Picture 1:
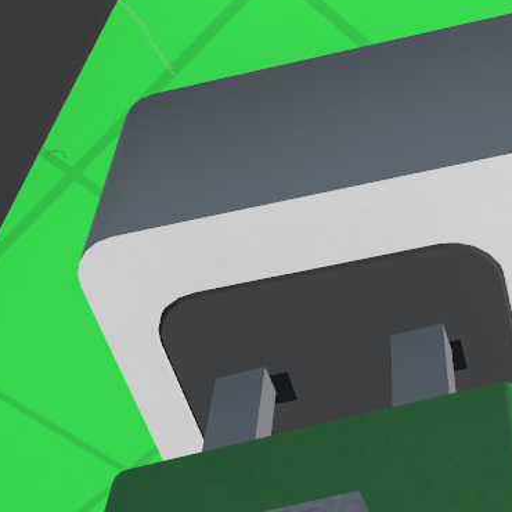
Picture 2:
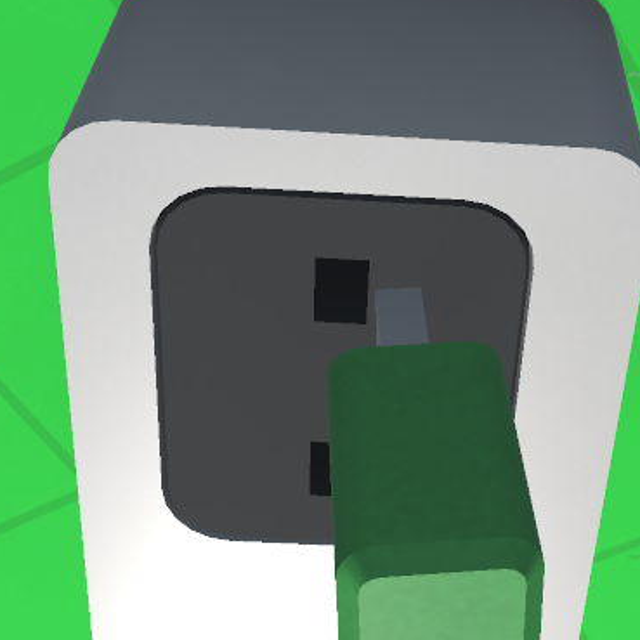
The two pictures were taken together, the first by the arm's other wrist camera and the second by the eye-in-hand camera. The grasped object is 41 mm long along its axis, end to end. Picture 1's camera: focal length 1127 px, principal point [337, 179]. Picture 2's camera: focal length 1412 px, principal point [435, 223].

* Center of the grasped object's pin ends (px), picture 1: [332, 361]
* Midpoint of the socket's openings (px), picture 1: [349, 375]
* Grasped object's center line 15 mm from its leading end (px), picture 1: [328, 446]
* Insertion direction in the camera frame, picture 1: [0.00, -0.54, 0.84]
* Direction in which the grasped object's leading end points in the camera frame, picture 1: [0.03, -0.47, 0.88]
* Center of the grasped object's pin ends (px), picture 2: [399, 408]
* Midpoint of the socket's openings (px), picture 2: [337, 384]
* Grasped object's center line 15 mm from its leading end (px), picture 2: [412, 523]
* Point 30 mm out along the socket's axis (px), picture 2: [315, 629]
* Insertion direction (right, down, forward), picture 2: [0.00, -0.54, 0.84]
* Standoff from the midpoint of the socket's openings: 4 mm
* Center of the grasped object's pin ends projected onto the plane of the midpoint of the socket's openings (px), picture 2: [400, 382]
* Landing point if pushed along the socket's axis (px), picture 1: [332, 341]

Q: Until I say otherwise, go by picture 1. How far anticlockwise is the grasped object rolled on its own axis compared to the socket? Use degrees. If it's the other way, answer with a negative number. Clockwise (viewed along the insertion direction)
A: 3.8

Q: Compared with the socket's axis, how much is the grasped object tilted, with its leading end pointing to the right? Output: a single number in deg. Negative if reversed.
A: 1.5

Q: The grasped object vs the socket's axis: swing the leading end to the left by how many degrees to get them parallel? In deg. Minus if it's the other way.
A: 1.5

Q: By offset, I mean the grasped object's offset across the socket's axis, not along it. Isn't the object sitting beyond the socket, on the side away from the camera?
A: No

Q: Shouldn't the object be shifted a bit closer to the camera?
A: No

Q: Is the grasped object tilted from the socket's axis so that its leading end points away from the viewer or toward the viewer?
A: Away

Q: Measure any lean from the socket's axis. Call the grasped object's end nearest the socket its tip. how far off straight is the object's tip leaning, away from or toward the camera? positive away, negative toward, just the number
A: +5.1°

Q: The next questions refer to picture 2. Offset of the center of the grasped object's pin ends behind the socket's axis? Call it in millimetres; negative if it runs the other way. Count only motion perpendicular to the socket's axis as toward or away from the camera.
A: -1
